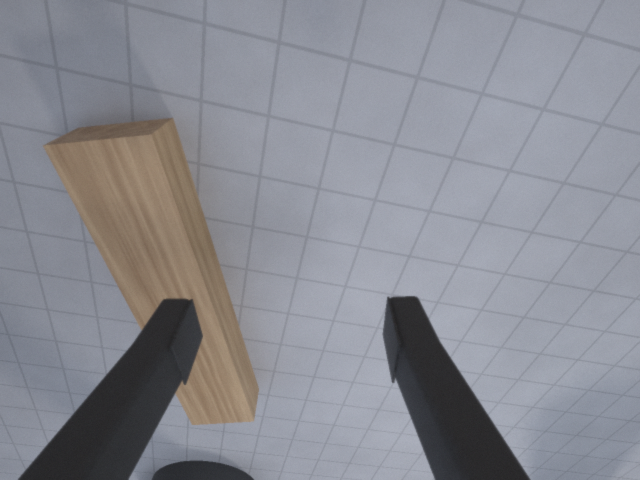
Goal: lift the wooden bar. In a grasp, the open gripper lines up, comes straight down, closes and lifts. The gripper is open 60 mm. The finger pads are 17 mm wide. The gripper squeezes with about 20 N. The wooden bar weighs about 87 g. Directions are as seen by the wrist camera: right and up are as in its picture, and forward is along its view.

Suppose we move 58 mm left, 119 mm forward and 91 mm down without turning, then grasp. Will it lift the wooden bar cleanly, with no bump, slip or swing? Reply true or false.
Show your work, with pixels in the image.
Open fingertips: [172, 416] and [263, 415]
Their height above the table: 9 mm
Way in: clear.
Between the pads: nothing. They close 4 mm to the side of it.
Answer: false

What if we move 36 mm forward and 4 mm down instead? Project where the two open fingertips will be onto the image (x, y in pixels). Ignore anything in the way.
[227, 308] and [369, 307]

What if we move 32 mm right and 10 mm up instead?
[296, 285] and [483, 284]

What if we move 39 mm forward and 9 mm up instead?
[228, 277] and [368, 276]

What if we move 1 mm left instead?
[196, 318] and [382, 316]

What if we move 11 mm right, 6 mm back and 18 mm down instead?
[228, 380] and [425, 379]

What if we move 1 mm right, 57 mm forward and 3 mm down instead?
[240, 297] and [365, 296]
